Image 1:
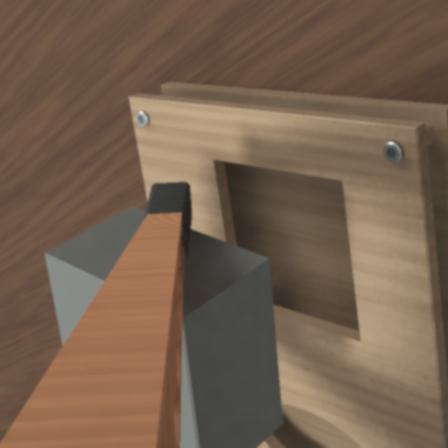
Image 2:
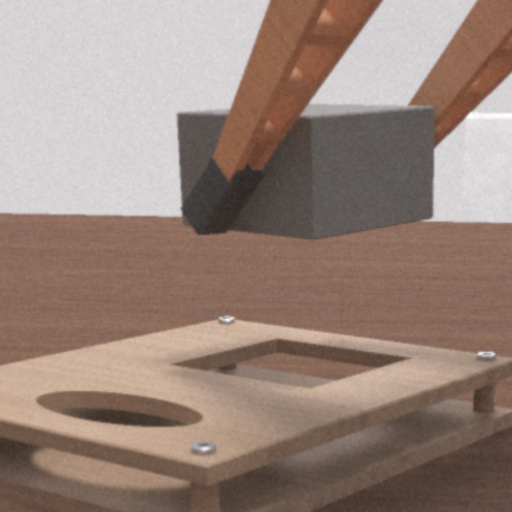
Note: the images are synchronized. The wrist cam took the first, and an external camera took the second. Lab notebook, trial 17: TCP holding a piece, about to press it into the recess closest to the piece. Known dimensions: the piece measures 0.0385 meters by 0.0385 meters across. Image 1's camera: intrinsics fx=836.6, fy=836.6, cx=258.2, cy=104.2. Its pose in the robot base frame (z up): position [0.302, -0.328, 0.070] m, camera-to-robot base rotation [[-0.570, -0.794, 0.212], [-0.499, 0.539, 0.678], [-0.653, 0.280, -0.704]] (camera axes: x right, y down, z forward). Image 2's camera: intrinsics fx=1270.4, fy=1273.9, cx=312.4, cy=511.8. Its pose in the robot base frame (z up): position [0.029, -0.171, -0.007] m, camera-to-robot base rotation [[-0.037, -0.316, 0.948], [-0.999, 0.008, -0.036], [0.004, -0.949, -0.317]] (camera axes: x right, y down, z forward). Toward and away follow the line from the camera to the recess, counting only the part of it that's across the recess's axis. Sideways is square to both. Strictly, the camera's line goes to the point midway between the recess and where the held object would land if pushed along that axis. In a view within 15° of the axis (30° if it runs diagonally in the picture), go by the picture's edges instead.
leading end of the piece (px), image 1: (206, 310)
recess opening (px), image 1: (284, 246)
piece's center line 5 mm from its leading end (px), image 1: (189, 322)
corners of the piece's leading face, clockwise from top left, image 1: (133, 205), (270, 257), (284, 422), (155, 353)
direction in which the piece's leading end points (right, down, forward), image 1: [0.65, -0.32, 0.69]
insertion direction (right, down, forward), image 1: [0.65, -0.28, 0.70]
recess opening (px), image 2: (292, 361)
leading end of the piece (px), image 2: (308, 222)
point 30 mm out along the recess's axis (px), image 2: (292, 226)
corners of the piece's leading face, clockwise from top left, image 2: (182, 225), (304, 207), (433, 219), (313, 240)
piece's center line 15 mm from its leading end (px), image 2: (306, 150)
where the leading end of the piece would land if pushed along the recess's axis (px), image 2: (308, 363)
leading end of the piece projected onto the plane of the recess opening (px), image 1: (298, 250)
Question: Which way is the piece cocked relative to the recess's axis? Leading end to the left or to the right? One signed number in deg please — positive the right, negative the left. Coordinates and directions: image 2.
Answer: 1.4
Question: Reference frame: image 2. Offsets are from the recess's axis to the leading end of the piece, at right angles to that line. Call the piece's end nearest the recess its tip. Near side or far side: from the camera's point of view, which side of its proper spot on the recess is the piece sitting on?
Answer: Near side
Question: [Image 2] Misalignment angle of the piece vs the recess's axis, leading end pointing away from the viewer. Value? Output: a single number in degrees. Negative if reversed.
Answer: 1.8
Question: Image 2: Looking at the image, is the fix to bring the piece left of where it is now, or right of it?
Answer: The fix is to bring it left.
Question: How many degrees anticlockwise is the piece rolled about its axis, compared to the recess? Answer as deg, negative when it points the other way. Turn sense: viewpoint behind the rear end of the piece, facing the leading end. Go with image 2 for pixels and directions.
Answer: -6.2
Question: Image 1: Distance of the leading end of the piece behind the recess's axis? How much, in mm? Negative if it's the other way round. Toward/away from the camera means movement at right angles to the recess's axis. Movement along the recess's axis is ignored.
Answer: -3.7
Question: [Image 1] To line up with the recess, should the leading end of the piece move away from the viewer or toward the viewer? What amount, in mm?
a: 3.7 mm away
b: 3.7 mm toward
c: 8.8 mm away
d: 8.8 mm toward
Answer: a
